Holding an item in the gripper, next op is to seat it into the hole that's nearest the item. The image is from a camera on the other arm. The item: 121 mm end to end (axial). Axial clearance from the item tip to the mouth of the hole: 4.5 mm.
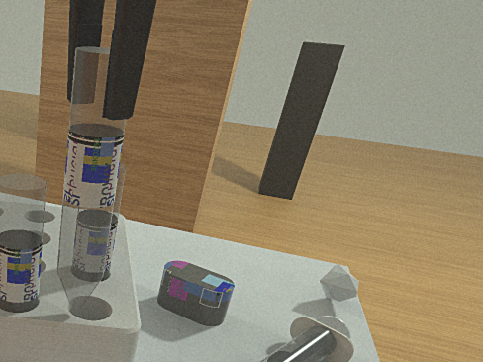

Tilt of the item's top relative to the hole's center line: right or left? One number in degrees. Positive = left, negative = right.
0

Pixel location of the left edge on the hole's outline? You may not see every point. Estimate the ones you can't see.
(67, 304)

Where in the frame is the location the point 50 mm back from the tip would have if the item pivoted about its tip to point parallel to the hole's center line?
(86, 217)

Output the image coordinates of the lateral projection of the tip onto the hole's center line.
(90, 300)

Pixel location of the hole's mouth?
(89, 307)

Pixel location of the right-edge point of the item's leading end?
(81, 307)

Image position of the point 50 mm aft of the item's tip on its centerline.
(86, 218)

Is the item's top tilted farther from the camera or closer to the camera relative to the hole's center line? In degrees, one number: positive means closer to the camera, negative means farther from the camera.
2

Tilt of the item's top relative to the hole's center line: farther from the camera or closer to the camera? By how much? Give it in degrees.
closer, 2 deg

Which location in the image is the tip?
(76, 306)

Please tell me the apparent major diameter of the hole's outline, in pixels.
45 px

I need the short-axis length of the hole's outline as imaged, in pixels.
25 px

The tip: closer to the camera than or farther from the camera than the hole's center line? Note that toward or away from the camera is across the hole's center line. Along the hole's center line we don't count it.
closer

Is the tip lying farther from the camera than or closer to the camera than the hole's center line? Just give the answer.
closer

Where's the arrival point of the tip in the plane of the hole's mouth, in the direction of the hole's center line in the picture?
(75, 313)
